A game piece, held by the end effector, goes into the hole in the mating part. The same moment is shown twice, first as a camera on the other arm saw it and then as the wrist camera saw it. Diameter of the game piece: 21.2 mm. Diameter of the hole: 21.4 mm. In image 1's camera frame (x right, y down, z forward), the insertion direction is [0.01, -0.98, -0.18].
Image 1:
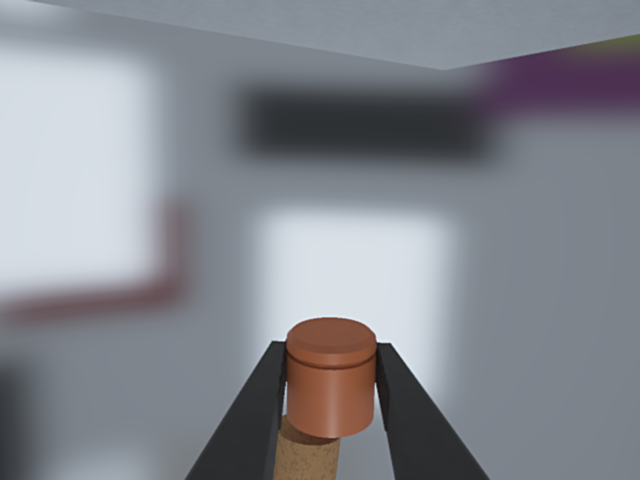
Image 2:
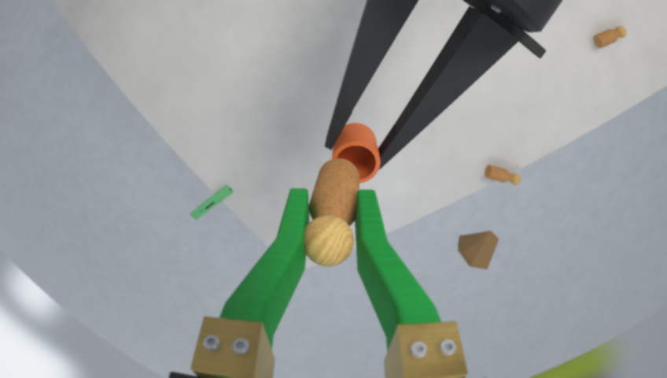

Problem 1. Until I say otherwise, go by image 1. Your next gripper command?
Swing the game piece's tail end 6.2° to the right and 5.7° away from the viewer, pivoting on its leading end. Shift the game piece 7 mm to the right and 7 mm toward the viewer. Then push it straight in.
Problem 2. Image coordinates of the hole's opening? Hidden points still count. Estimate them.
(330, 412)
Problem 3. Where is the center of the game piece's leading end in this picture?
(308, 426)
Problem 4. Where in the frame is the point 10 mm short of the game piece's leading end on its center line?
(304, 456)
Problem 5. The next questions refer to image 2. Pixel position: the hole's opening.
(355, 163)
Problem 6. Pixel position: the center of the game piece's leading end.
(338, 177)
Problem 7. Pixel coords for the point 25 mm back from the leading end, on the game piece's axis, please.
(334, 201)
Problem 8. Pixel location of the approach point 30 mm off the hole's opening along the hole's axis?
(357, 196)
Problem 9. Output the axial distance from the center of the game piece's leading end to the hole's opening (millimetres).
9
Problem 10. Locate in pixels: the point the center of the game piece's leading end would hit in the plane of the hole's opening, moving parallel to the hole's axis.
(339, 168)
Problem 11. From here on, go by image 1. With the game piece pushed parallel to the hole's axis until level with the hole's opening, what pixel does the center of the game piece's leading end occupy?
(308, 400)
